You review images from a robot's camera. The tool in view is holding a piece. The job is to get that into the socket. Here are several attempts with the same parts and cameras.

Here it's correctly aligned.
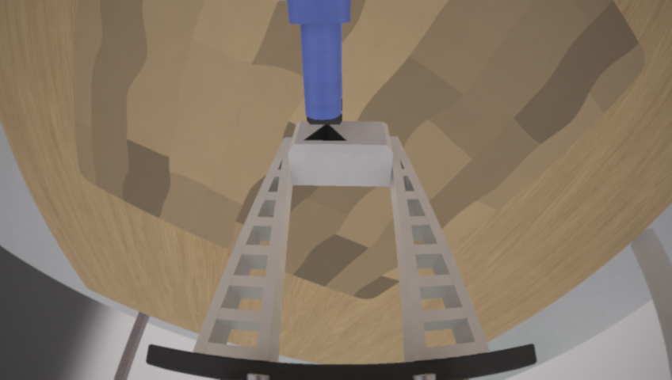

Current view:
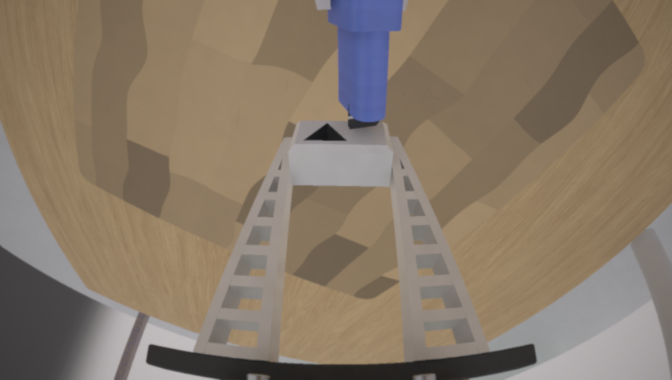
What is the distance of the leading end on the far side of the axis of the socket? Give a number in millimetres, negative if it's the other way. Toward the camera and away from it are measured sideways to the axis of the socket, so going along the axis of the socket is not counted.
4.7
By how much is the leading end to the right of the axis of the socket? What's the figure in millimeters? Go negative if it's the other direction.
12.2
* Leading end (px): (360, 124)

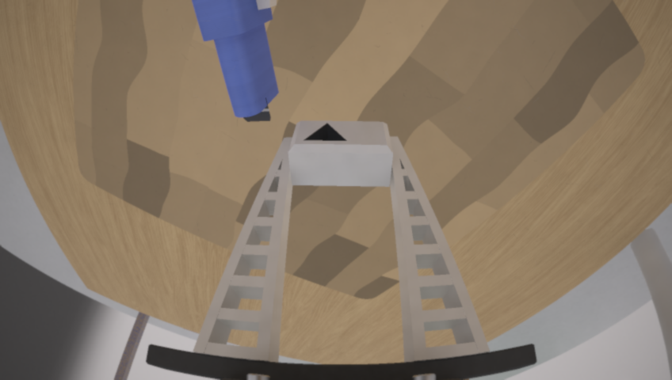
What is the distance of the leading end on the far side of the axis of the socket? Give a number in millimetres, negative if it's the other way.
15.6
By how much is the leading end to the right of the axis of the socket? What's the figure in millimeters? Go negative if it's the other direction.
-22.8
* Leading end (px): (261, 117)
